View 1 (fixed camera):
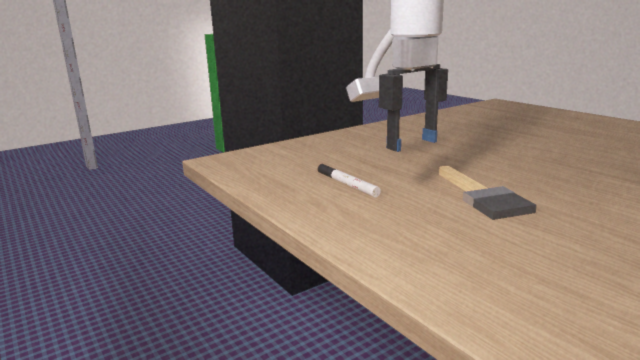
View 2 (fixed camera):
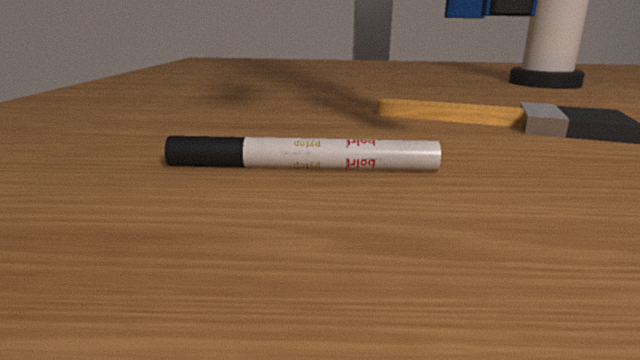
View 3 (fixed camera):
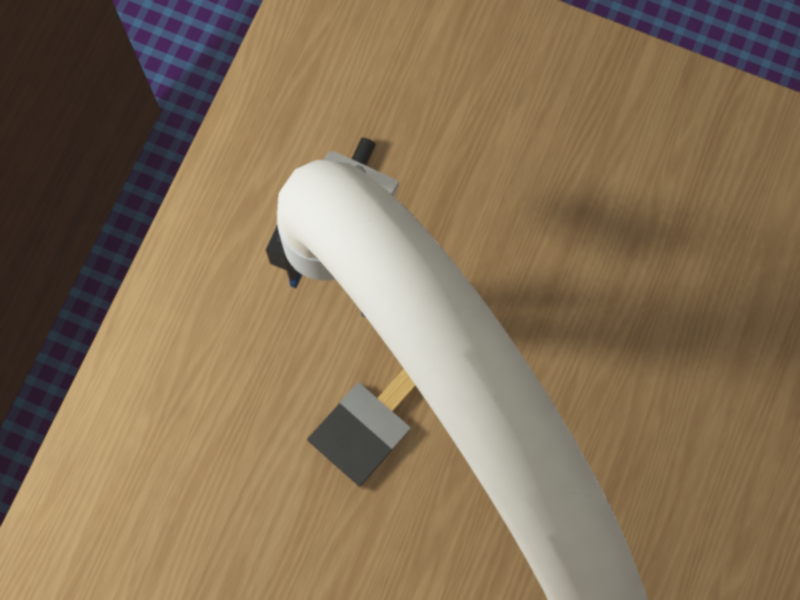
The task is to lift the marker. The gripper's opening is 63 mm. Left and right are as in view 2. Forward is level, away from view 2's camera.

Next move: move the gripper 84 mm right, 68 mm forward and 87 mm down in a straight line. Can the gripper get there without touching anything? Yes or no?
No
